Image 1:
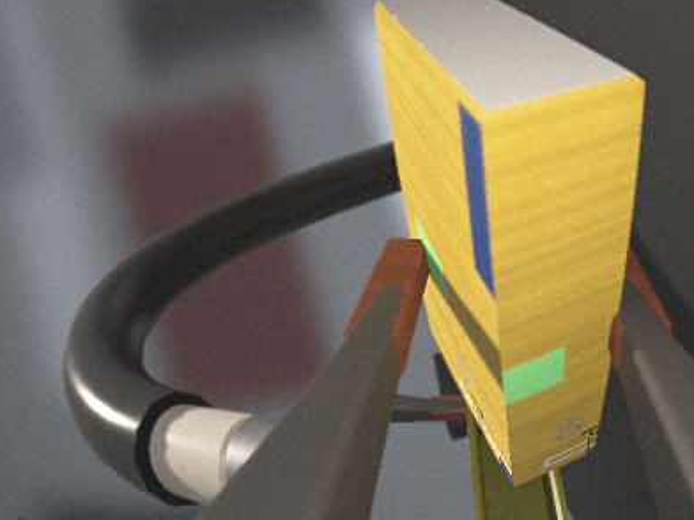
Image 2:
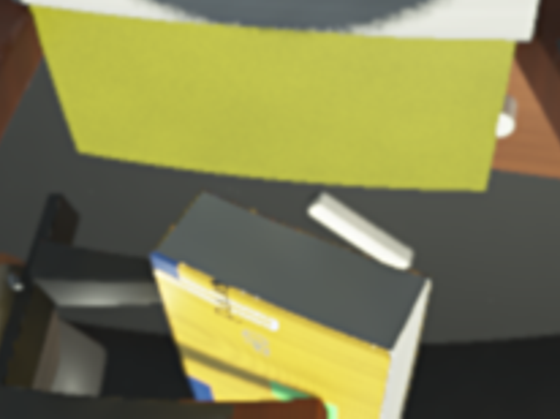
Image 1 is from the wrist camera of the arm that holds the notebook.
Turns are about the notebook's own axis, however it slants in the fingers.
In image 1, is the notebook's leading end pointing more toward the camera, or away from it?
away
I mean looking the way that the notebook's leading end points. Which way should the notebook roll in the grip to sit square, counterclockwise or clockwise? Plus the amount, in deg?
24 deg clockwise
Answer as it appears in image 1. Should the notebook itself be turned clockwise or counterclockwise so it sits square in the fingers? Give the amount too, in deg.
24 deg clockwise
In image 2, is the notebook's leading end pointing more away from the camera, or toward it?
toward
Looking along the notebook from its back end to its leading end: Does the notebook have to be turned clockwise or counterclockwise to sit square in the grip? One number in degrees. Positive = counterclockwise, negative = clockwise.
-24
